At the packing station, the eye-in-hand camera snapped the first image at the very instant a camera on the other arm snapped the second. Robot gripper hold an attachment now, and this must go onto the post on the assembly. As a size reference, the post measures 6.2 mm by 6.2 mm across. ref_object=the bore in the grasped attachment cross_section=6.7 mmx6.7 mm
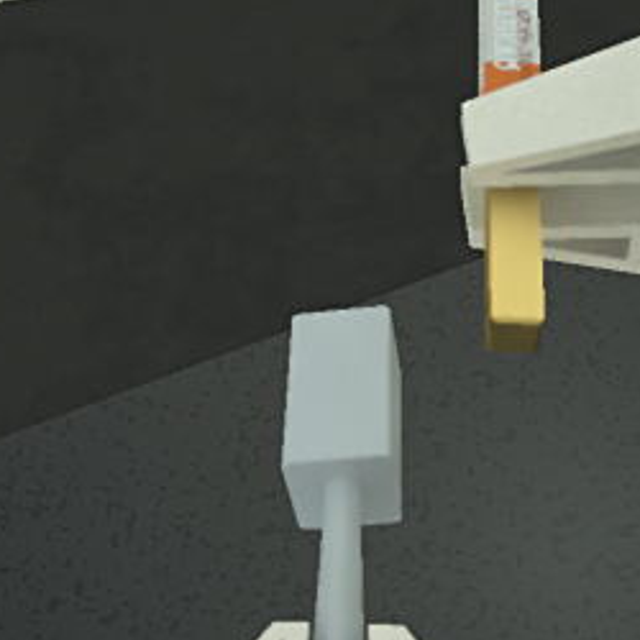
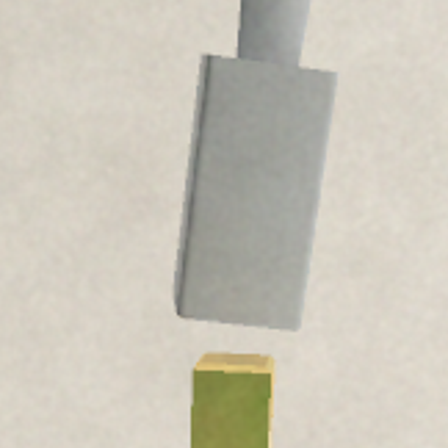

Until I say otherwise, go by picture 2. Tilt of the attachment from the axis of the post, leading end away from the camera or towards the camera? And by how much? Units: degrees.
3 degrees away
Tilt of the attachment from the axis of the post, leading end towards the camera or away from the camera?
Away
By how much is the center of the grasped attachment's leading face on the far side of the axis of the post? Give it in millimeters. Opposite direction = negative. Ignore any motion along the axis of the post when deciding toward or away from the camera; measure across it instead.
19.7
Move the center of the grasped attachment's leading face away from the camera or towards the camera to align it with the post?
Towards
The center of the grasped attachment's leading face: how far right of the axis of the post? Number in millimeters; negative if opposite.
-0.2
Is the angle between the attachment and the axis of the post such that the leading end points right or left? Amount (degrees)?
6 degrees left
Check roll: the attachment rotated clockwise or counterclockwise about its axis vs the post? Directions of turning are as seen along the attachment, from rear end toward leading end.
Counterclockwise
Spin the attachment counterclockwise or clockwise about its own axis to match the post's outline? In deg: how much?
10 degrees clockwise
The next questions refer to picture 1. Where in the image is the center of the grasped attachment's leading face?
x=347, y=344
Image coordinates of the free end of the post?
x=514, y=337
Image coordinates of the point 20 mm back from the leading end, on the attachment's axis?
x=343, y=472
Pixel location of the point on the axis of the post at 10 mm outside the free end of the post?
x=515, y=405
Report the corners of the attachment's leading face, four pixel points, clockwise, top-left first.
x=291, y=313, x=389, y=303, x=400, y=373, x=308, y=381
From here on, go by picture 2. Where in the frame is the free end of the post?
x=235, y=358
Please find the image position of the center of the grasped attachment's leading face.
x=234, y=313
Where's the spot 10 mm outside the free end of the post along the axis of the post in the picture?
x=239, y=232
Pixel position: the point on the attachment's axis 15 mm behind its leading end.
x=255, y=152
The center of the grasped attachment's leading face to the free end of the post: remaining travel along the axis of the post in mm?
0.9 mm
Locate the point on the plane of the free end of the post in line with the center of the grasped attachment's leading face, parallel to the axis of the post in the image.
x=233, y=323
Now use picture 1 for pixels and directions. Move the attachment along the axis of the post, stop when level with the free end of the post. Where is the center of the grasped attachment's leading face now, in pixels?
x=347, y=338
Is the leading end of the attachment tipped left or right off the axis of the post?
Left
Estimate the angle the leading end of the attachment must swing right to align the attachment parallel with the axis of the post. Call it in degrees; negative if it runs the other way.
2
